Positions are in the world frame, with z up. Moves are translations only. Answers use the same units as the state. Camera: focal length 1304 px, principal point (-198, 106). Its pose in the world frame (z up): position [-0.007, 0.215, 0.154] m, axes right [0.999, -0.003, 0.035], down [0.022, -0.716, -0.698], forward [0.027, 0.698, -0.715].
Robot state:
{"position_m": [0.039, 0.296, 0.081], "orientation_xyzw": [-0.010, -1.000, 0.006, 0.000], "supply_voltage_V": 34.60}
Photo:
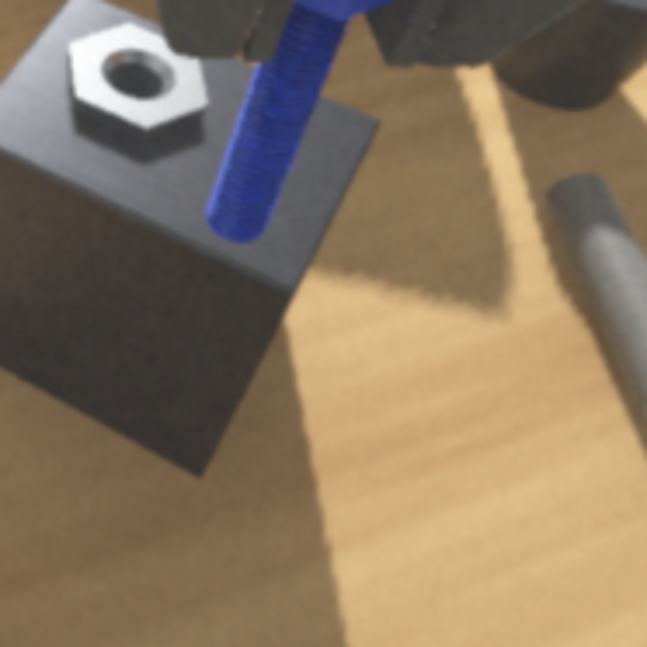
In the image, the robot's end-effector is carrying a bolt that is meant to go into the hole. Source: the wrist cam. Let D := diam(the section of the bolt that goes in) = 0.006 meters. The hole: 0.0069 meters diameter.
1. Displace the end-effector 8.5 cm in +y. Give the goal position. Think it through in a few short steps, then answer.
Now at [0.039, 0.296, 0.081]
Move by [0.000, 0.085, 0.000]
x: 0.039 + 0.000 = 0.039
y: 0.296 + 0.085 = 0.381
z: 0.081 + 0.000 = 0.081
Answer: [0.039, 0.381, 0.081]
